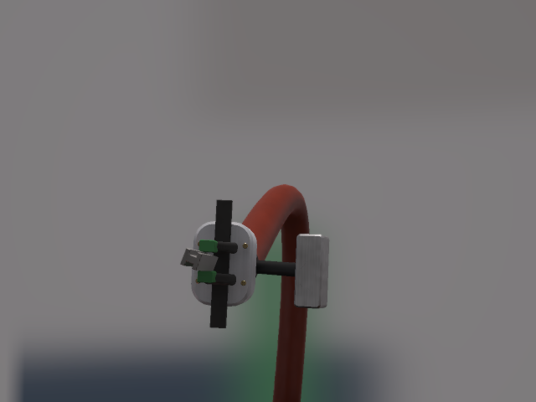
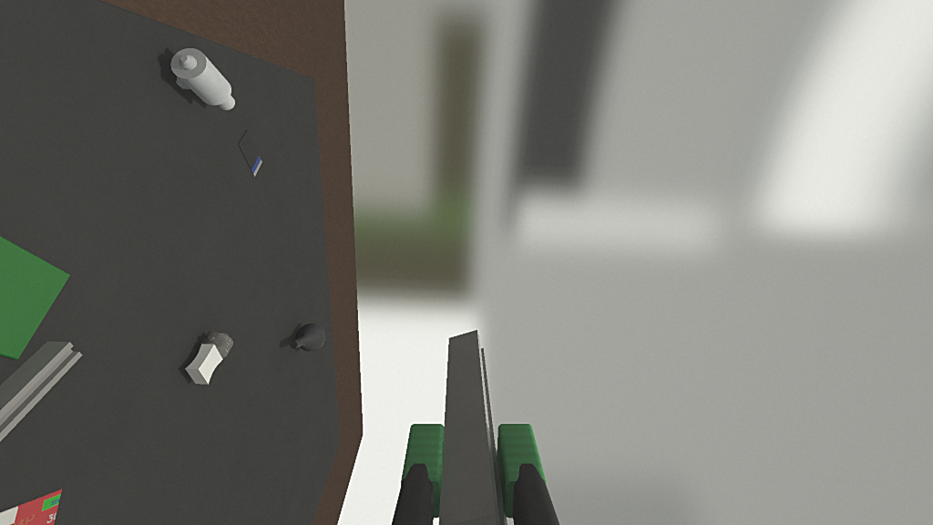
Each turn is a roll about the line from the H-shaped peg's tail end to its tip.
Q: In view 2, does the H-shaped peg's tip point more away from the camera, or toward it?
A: away
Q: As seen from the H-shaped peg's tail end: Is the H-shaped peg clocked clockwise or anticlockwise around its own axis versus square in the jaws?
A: anticlockwise
